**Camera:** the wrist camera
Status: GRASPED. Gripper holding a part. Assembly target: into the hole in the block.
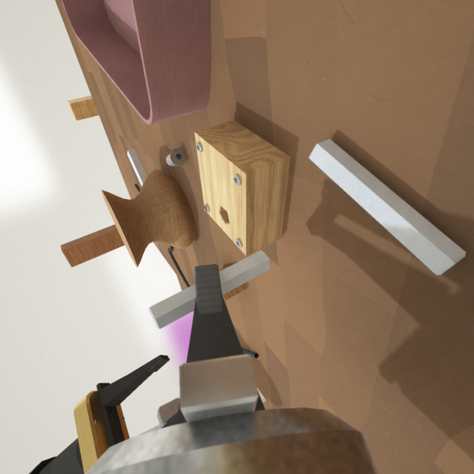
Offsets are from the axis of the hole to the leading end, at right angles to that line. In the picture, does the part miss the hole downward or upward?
It misses downward in the picture.

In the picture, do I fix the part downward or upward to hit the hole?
Fix it upward in the picture.

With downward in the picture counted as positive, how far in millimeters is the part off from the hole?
+27.8 mm

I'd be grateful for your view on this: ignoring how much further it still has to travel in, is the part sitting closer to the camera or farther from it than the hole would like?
closer

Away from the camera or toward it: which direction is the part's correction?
Away from the camera.
